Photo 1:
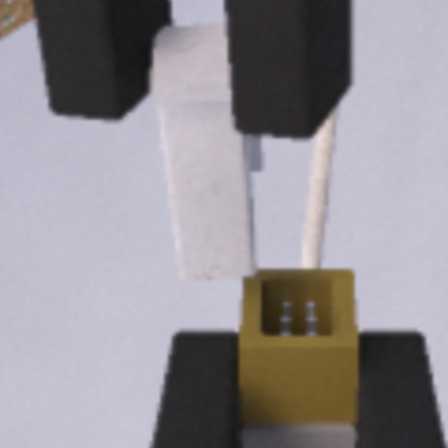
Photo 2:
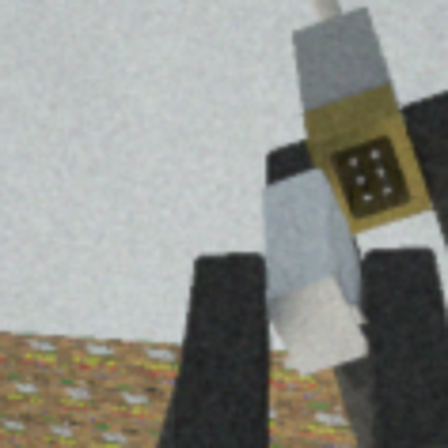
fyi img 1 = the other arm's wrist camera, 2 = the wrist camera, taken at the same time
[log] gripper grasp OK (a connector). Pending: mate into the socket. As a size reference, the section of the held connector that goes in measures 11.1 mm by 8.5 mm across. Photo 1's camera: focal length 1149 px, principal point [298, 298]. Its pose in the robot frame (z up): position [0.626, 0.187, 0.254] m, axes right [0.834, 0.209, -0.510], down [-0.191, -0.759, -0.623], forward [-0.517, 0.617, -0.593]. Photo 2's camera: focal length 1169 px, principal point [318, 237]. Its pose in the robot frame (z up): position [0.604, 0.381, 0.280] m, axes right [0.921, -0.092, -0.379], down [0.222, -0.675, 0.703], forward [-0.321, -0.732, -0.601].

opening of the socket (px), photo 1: [298, 306]
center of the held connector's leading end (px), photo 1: [218, 250]
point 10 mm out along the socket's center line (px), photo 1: [298, 231]
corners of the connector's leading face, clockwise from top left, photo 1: [181, 224], [254, 219], [257, 277], [179, 282]
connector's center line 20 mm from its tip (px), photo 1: [202, 93]
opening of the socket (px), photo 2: [371, 178]
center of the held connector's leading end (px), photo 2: [306, 208]
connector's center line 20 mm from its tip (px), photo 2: [314, 303]
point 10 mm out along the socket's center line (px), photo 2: [379, 214]
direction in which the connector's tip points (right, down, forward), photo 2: [-0.06, -0.59, 0.81]
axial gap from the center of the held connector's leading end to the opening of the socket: 6.2 mm
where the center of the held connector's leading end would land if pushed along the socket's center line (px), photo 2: [303, 186]
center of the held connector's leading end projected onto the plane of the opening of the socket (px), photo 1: [220, 295]
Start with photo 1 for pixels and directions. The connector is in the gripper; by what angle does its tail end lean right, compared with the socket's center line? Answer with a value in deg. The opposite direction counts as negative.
-2
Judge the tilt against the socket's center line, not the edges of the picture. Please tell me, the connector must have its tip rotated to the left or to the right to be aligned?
To the left.
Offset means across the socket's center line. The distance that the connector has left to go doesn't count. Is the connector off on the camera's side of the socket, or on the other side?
the other side
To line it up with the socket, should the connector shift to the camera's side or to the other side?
the camera's side
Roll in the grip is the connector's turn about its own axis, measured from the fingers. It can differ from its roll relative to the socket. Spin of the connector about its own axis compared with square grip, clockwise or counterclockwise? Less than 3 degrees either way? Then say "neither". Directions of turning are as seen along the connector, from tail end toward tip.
counterclockwise
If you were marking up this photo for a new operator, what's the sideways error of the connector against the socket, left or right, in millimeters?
Left, 9.0 mm
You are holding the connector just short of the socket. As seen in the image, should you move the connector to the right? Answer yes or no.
Yes
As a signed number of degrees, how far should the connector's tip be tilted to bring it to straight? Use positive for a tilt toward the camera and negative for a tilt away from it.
+5°
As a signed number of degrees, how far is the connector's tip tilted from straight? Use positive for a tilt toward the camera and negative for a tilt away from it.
-5°
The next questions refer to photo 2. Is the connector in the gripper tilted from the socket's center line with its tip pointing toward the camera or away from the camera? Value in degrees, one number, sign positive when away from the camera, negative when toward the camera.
-5
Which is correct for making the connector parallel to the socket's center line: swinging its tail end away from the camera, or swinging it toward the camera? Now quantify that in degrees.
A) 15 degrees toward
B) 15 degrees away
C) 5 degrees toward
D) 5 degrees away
C
